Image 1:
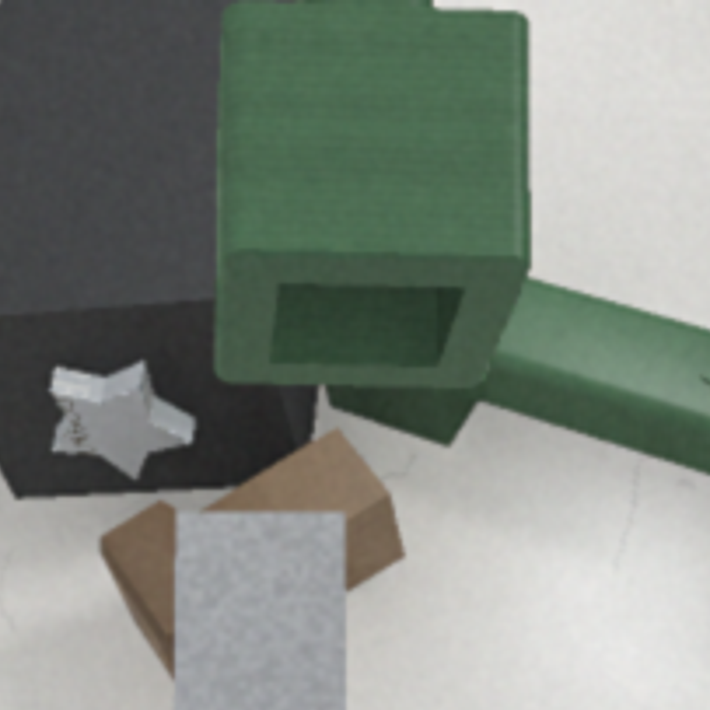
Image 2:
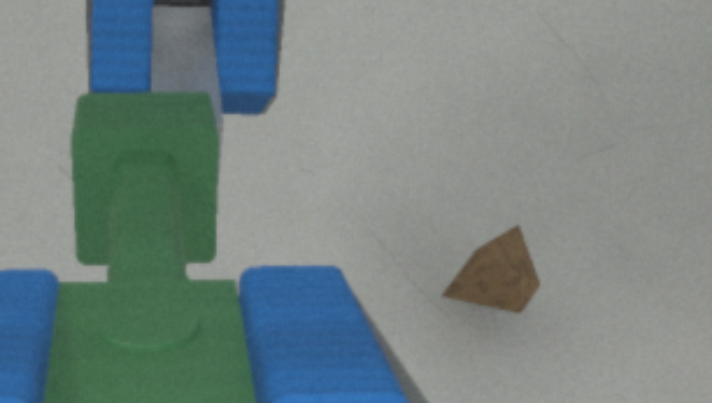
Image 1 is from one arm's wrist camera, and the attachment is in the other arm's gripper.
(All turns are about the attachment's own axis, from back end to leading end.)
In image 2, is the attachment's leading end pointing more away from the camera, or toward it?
away
